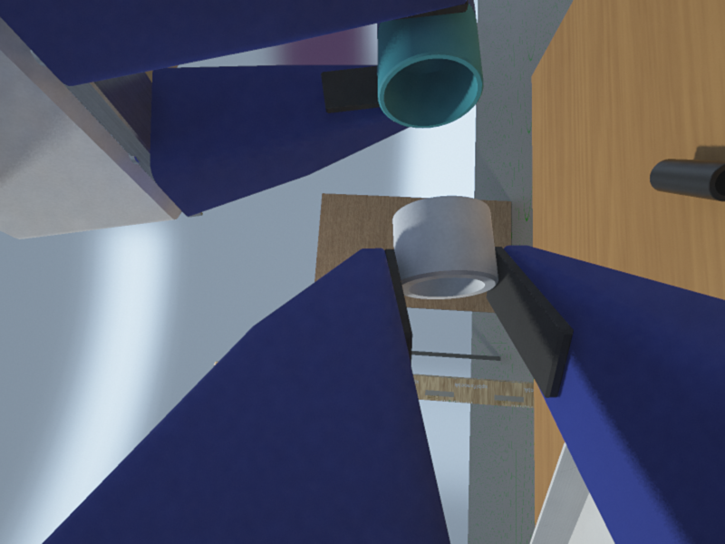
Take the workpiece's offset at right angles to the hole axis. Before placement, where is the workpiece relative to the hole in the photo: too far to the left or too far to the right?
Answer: It's too far to the right.
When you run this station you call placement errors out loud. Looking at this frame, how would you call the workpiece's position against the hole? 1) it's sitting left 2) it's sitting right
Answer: 2
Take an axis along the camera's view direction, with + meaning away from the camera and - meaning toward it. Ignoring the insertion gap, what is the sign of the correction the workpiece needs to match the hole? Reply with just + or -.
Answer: -
